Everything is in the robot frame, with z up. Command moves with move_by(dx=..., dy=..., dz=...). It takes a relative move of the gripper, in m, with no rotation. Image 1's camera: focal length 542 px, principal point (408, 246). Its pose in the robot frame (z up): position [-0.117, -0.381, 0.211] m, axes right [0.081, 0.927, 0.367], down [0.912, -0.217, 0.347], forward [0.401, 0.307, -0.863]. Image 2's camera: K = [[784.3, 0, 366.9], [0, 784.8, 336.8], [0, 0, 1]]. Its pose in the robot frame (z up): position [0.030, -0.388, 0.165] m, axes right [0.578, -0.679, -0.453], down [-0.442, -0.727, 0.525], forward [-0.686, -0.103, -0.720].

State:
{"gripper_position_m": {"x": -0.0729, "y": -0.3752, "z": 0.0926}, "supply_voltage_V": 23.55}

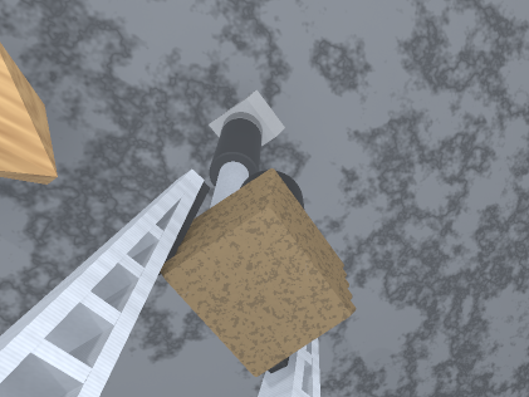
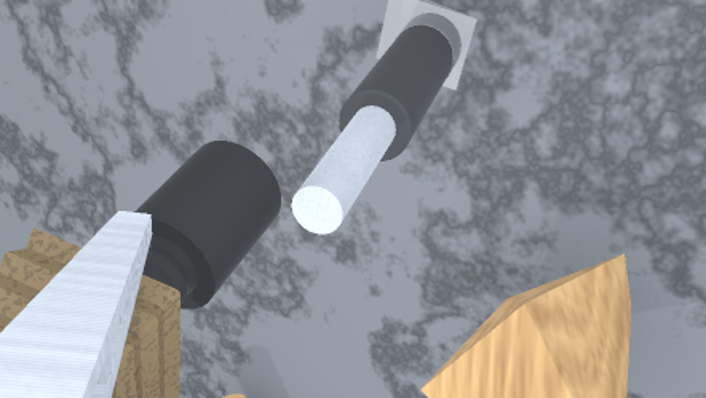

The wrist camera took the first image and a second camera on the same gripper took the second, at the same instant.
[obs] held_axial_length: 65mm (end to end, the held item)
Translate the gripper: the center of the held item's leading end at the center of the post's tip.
move_by(dx=0.0049, dy=-0.0131, dz=-0.0060)
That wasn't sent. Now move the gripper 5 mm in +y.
move_by(dx=0.0000, dy=0.0050, dz=0.0000)
